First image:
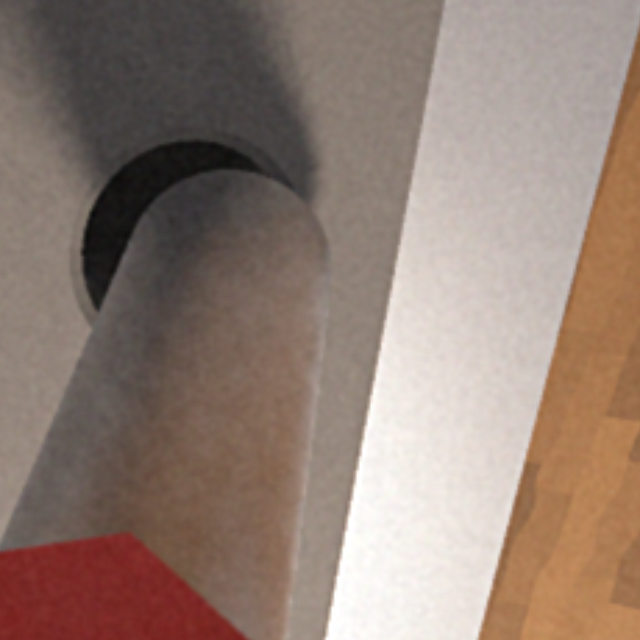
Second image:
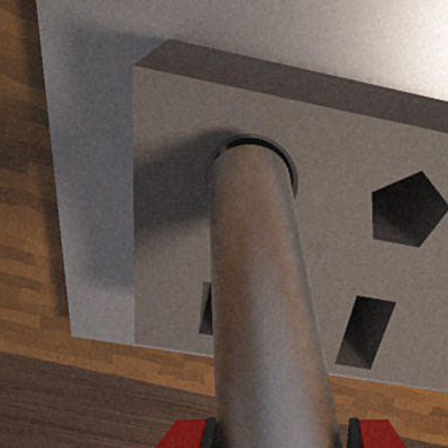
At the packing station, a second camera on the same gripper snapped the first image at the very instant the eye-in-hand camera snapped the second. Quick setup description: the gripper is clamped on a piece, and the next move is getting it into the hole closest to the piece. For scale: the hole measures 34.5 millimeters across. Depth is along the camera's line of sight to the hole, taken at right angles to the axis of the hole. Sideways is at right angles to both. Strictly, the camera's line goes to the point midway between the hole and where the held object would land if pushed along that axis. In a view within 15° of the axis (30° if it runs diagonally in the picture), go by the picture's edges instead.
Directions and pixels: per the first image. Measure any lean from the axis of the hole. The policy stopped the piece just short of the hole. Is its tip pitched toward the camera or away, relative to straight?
Its tip is pitched toward the camera.
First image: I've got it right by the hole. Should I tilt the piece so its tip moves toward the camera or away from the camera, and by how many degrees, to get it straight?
Tip away from the camera, 2.4°
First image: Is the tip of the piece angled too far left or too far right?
Too far right
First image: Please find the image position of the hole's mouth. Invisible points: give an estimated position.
[188, 258]
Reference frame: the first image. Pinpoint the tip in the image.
[229, 270]
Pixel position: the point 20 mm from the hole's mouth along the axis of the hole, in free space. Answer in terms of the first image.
[201, 292]
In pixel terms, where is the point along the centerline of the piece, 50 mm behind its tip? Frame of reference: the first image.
[183, 438]
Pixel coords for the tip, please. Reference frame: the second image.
[248, 179]
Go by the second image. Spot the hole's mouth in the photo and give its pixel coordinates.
[251, 182]
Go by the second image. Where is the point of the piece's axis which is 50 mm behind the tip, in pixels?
[259, 269]
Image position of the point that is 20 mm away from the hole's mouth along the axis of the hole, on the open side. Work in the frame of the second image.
[247, 201]
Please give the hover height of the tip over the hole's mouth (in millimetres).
11 mm
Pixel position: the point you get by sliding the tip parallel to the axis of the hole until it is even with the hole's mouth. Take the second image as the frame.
[250, 169]
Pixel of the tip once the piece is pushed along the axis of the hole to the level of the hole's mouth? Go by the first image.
[220, 253]
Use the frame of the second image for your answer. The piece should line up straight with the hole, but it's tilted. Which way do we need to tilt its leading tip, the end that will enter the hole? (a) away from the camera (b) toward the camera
a
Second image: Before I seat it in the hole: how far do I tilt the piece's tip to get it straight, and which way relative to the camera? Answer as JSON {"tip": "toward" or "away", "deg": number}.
{"tip": "away", "deg": 12.2}
